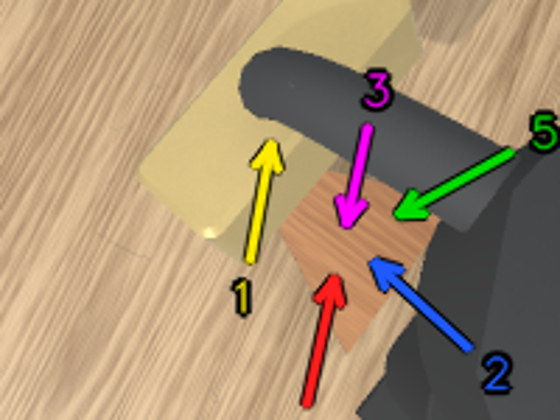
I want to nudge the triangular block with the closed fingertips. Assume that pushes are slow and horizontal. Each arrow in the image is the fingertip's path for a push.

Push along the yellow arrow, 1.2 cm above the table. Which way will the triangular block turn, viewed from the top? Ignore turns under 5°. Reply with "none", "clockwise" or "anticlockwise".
clockwise
